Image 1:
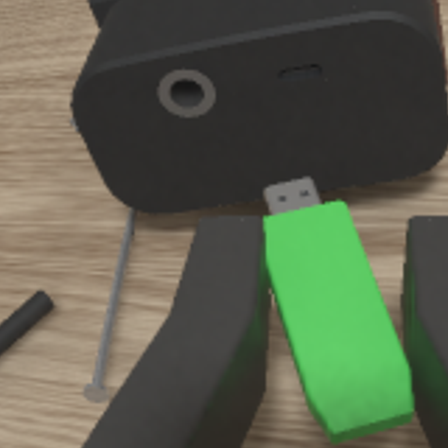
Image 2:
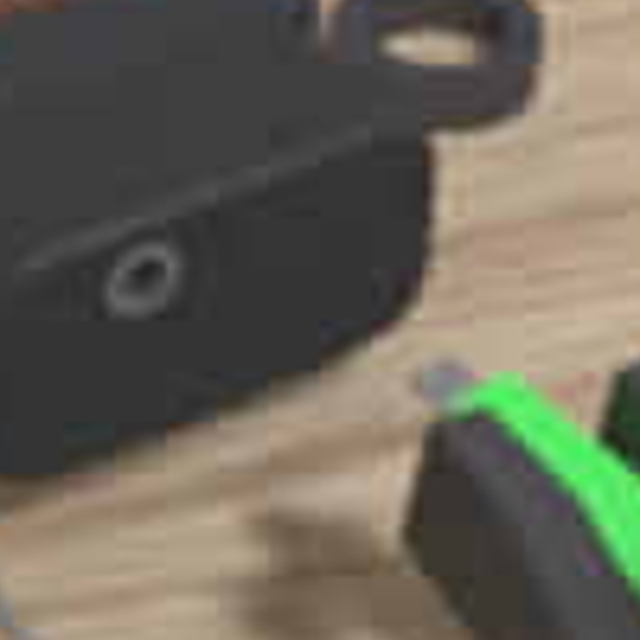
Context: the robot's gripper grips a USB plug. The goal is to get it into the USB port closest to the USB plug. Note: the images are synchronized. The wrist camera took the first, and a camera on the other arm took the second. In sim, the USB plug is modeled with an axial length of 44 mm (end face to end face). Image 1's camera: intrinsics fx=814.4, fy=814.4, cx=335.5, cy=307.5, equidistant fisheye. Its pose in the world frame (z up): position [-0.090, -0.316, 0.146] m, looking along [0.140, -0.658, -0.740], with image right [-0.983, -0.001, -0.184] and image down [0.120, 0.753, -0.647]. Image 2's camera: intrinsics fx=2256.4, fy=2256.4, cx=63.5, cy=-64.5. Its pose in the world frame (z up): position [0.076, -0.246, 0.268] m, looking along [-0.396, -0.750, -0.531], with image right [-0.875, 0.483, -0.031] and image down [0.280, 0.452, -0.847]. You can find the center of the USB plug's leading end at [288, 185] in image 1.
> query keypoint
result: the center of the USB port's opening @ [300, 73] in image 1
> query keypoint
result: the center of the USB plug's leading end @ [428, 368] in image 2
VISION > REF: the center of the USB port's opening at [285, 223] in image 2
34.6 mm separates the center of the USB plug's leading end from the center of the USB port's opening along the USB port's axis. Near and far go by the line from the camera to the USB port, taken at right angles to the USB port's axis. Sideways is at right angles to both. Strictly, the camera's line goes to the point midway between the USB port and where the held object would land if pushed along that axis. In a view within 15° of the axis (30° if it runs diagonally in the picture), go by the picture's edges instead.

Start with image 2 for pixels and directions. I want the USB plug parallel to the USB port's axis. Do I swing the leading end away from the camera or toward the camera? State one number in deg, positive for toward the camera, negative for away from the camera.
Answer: -20.1
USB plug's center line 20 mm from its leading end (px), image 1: [323, 286]
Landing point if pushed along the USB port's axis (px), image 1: [296, 72]
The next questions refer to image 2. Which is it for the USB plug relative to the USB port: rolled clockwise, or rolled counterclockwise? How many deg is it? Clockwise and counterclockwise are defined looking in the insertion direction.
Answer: Clockwise, 10.6°
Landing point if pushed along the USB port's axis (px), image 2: [280, 223]
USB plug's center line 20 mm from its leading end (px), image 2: [548, 471]
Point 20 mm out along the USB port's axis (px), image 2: [367, 304]
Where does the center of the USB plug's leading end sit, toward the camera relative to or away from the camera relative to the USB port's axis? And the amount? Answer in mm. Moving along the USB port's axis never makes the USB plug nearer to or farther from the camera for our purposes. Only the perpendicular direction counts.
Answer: Toward, 0.8 mm
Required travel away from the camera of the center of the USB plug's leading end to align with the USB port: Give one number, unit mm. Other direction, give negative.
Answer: 0.8
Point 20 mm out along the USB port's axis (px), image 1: [296, 133]
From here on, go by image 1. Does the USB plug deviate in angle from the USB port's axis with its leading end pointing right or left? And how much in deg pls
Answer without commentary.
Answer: Left, 18.0°
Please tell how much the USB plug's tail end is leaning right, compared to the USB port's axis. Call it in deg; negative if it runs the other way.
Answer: 18.0
